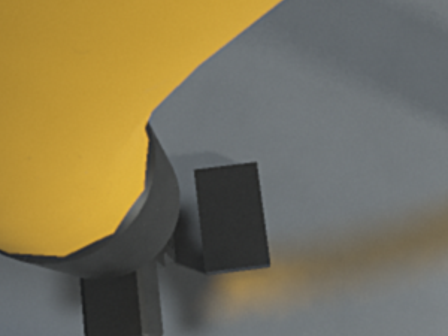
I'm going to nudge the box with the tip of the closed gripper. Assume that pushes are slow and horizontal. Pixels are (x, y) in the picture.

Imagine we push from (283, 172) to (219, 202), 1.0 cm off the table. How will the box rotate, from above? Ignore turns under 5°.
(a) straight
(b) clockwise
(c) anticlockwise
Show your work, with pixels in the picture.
In the picture, it goes mostly left.
The center of mass is at (232, 219).
The push's line passes above the center of mass.
Pushing left, above the center of mass, turns it counterclockwise.
Answer: c
